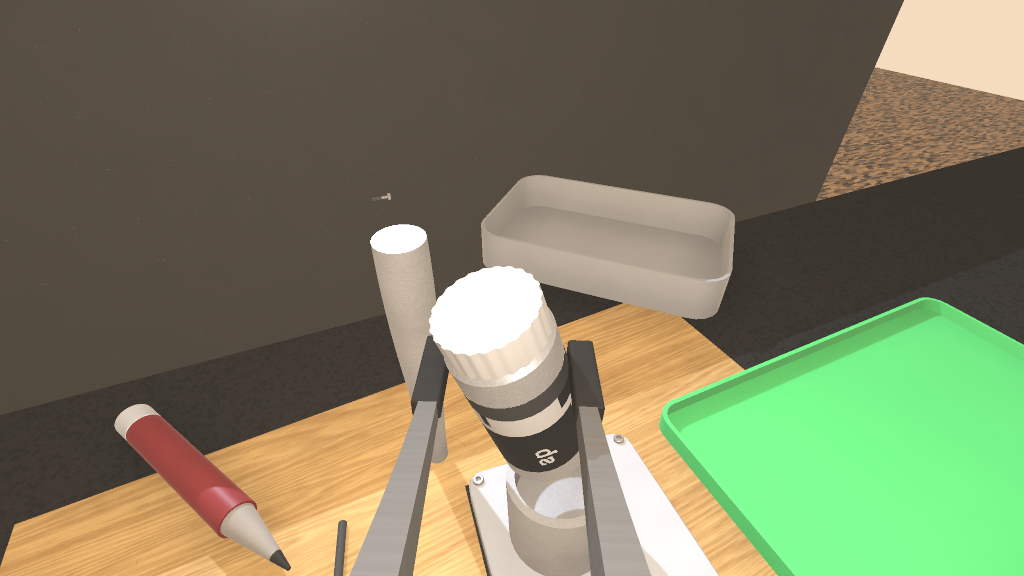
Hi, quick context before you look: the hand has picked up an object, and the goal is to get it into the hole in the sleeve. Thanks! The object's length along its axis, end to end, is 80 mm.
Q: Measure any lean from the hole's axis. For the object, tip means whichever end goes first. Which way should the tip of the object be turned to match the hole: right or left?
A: Left
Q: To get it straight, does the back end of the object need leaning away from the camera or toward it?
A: Away from the camera
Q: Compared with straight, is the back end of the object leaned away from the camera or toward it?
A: Toward the camera
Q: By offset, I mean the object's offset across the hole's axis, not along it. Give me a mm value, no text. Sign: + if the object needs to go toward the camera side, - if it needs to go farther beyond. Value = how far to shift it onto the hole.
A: 4.7
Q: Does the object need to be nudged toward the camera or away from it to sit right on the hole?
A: Toward it
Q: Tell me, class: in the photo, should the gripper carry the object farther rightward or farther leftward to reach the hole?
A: It should carry it farther rightward.
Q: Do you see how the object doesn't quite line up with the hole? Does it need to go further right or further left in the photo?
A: It needs to go further right.
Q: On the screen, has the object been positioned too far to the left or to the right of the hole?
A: It has been positioned too far to the left.
